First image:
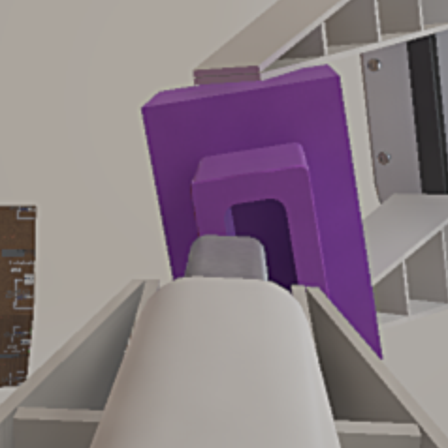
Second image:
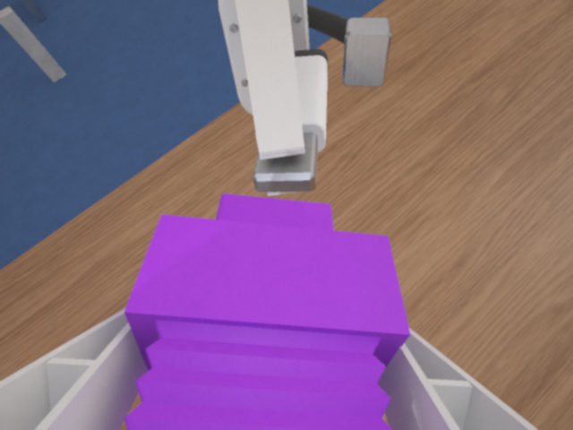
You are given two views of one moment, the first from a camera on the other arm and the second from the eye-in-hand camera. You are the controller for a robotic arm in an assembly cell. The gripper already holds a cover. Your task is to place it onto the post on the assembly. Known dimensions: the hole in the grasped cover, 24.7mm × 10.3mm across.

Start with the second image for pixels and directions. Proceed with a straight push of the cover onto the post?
No. Swing the cover's rear end 3.4 degrees left and 2.3 degrees away from the camera, pivoting on its leading end. Twist it 12.5 degrees counterclockwise, as seen from its rear end. Shift the cover 1.6 mm right and 6.2 mm away from the camera. Then guide it straight on.
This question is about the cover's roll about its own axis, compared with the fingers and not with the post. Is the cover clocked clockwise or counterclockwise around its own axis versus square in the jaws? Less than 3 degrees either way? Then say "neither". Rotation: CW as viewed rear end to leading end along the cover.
neither
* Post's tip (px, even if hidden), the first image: [223, 320]
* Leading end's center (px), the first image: [264, 272]
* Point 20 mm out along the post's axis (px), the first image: [226, 276]
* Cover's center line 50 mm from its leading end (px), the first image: [263, 196]
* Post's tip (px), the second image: [283, 186]
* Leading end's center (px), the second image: [274, 220]
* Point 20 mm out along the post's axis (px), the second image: [278, 225]
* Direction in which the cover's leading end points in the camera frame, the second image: [0.03, -0.71, 0.71]
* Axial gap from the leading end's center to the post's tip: 23.5 mm
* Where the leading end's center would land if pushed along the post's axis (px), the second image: [281, 173]
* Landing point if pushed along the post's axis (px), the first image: [271, 323]
